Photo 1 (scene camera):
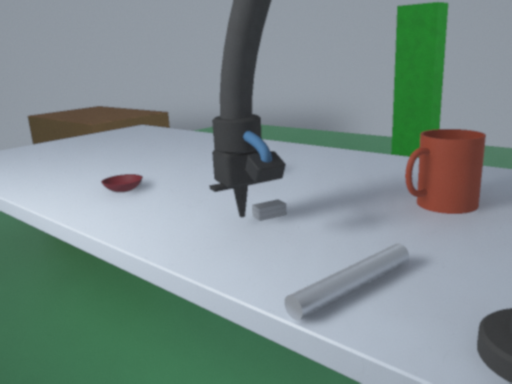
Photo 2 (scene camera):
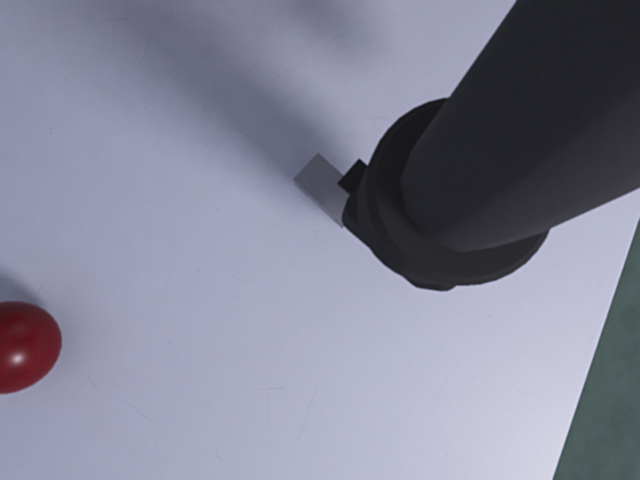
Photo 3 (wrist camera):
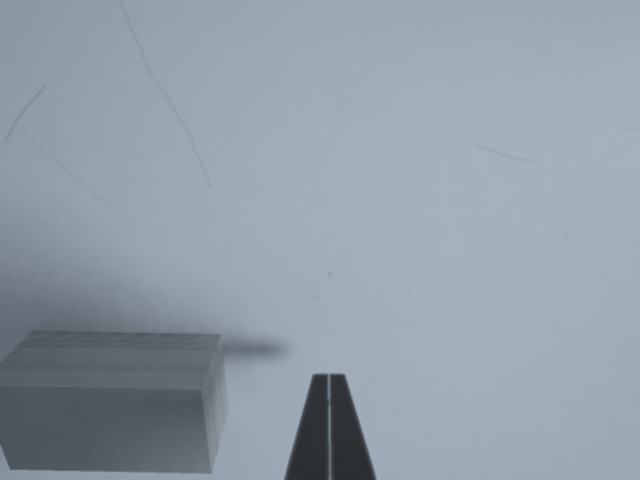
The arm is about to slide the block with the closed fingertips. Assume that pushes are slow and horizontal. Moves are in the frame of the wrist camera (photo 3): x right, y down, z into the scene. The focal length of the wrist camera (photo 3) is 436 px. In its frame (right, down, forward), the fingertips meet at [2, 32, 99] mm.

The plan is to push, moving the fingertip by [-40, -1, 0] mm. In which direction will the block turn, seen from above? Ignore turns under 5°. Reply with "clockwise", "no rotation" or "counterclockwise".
counterclockwise
